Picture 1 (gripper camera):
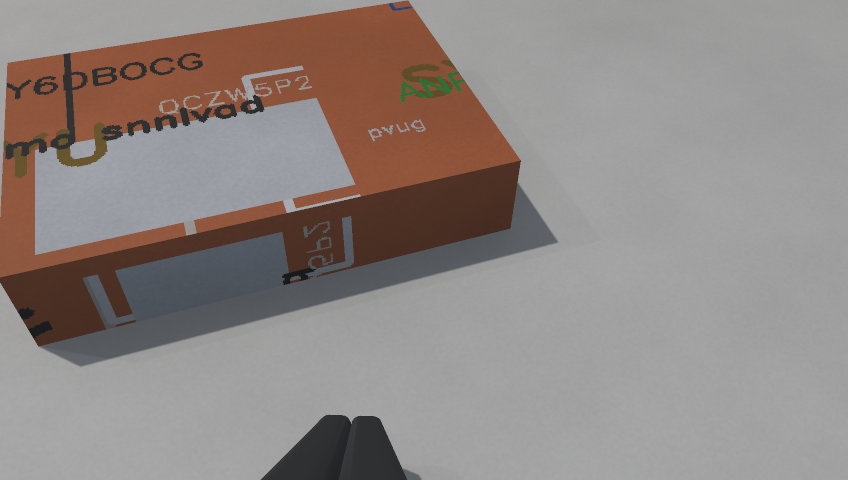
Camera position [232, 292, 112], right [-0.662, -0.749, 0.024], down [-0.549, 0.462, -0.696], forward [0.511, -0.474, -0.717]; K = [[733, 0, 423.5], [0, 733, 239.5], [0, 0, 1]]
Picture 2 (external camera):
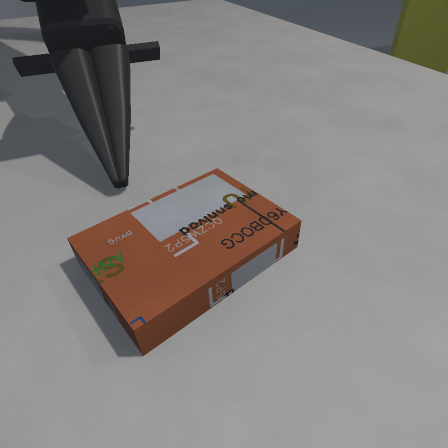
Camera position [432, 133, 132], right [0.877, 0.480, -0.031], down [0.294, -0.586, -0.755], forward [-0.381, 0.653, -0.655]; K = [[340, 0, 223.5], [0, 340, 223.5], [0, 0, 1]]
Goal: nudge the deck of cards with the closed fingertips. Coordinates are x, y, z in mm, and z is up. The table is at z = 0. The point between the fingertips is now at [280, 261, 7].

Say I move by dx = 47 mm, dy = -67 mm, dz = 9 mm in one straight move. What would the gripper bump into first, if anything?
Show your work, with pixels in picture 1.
Path of the gripper's tip: [351, 448] to [460, 106]
Height above the table: 7 mm to 15 mm
After 48 mm, a finger hits the deck of cards at [403, 192].
Answer: The deck of cards

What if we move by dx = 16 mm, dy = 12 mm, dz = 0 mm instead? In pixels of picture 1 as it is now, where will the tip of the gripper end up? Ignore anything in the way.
[230, 426]

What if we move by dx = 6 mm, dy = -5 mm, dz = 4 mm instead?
[355, 392]

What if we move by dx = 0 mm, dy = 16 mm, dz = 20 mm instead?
[244, 446]
